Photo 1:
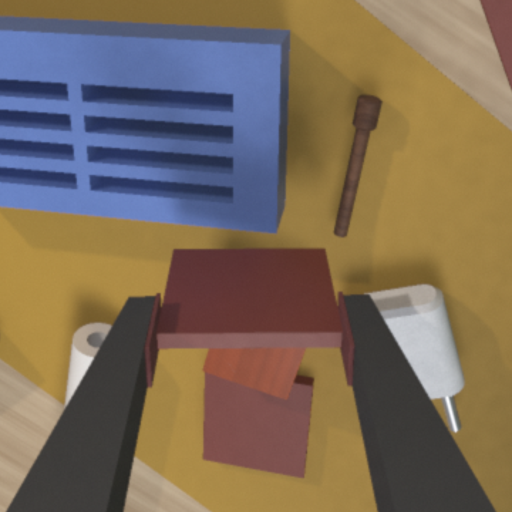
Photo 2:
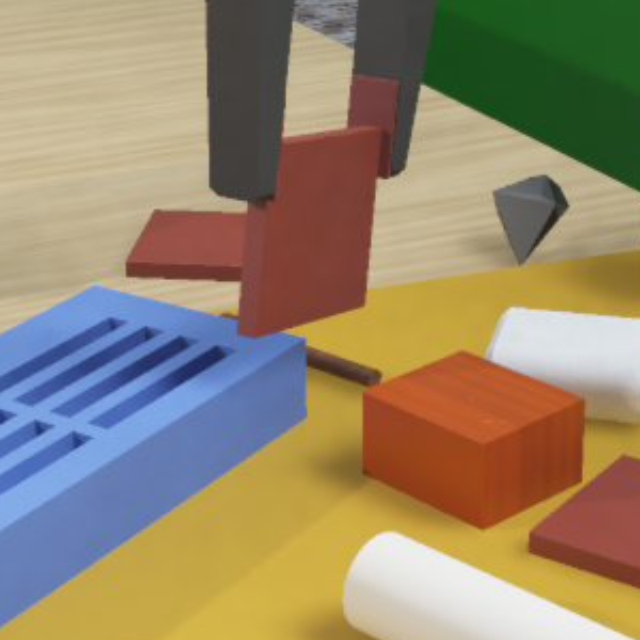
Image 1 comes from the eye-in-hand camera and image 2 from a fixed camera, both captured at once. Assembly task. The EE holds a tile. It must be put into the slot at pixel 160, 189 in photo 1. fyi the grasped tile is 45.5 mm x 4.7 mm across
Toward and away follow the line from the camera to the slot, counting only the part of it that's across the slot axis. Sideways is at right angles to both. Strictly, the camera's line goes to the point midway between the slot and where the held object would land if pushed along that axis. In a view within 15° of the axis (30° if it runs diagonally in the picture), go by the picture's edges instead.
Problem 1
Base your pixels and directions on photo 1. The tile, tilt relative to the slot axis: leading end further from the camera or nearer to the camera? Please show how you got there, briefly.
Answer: Leading end at (249, 254)
30 mm back along its center line: (249, 314)
If it were straight, that would be at (227, 314)
The difference has a component of 8.5 px nearer to the camera
At about 3.15 px/mm, that's 8.5 / 3.15 = 2.7 mm
Its rear end leans asin(2.7 / 30) = 5° that way, so its leading end points further from the camera
=> Further

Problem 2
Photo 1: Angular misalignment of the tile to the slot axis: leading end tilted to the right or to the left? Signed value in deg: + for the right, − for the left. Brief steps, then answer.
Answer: Leading end at (249, 254)
30 mm back along its center line: (249, 314)
If it were straight, that would be at (227, 314)
The difference has a component of 19.4 px to the right
At about 3.84 px/mm, that's 19.4 / 3.84 = 5.1 mm
Its rear end leans asin(5.1 / 30) = 10° that way, so its leading end points to the left
=> -10

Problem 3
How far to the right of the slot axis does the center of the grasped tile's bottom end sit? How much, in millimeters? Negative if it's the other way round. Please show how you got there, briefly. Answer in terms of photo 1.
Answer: Leading end at (249, 254), slot at (160, 189)
Gap along the axis ≈ 7.6 mm
Pushed straight in, it lands at (254, 242)
Its miss has a component of 107.8 px to the right
Scale that way ≈ 3.21 px/mm
Offset = 107.8 / 3.21 = 33.6 mm
=> 33.6

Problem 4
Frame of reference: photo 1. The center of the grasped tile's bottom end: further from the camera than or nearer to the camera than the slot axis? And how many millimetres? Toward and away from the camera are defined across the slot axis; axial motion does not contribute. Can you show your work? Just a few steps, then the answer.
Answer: Photo 1: leading end at (249, 254), slot at (160, 189)
Photo 2: leading end at (303, 320), slot at (164, 385)
Let g be the gap along the axis, d the offset away from photo 1's camera, and s the offset to the right in photo 1
s ≈ 33.6 mm
In photo 1 it looks 0.6 mm out along the axis: 0.52 g + 0.84 d - 0.13 s = 0.6
In photo 2 it looks 12.9 mm out along the axis: 0.91 g - 0.37 d + 0.19 s = 12.9
Solving: g = 7.6 mm, d = 1.2 mm
=> 1.2 mm further
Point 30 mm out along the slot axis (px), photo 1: (125, 236)
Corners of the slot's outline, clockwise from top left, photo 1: (89, 174), (233, 187), (233, 203), (90, 190)
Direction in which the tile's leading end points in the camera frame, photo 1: [-0.01, -0.36, 0.93]
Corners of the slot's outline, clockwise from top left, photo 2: (86, 422), (216, 344), (237, 350), (108, 429)
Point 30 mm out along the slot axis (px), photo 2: (160, 252)
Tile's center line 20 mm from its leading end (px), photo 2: (311, 229)
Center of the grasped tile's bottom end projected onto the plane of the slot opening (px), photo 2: (303, 352)
